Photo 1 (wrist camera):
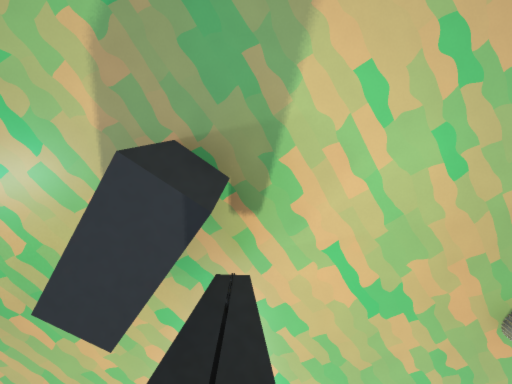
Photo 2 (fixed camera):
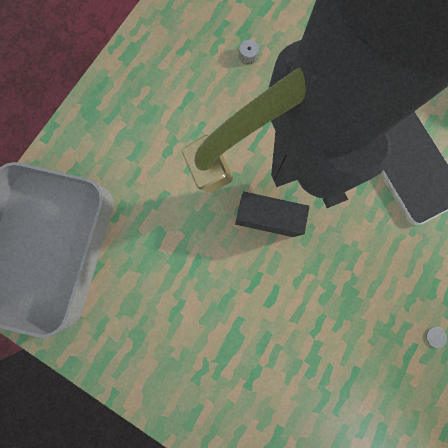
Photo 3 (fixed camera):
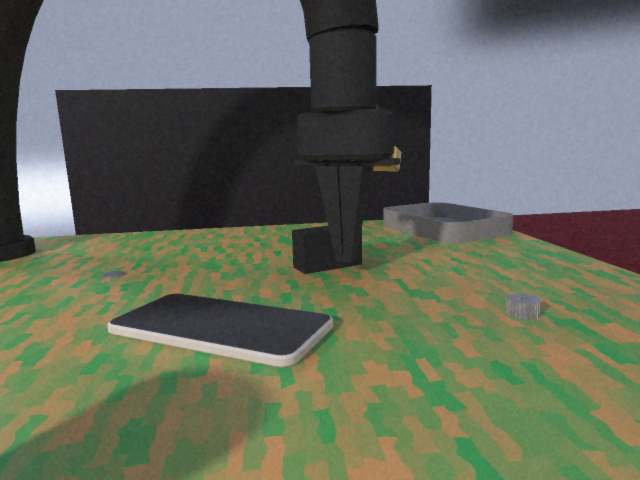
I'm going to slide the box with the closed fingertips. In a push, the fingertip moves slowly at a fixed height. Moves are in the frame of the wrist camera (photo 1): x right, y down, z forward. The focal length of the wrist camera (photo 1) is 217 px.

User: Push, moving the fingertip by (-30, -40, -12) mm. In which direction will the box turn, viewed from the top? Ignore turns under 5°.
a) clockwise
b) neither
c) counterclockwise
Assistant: c

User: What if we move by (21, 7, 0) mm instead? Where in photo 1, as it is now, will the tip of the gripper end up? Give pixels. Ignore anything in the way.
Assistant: (276, 298)
